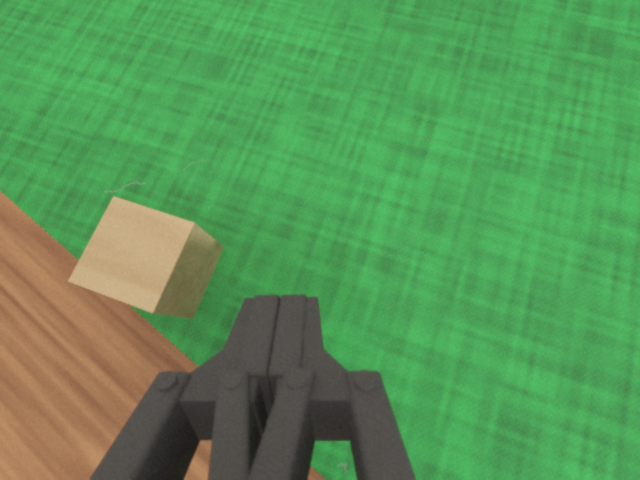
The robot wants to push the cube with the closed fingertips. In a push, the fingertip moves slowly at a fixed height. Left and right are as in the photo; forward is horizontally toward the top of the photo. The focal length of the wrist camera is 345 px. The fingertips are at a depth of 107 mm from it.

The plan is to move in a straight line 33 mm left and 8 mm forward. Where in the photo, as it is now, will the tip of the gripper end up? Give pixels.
[181, 294]

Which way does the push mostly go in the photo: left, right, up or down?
left

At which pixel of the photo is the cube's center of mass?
[156, 261]

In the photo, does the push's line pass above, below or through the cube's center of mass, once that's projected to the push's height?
Below it

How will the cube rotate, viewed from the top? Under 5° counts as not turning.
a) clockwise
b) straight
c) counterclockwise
a

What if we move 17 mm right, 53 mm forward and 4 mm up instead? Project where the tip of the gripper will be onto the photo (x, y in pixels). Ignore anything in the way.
[336, 156]
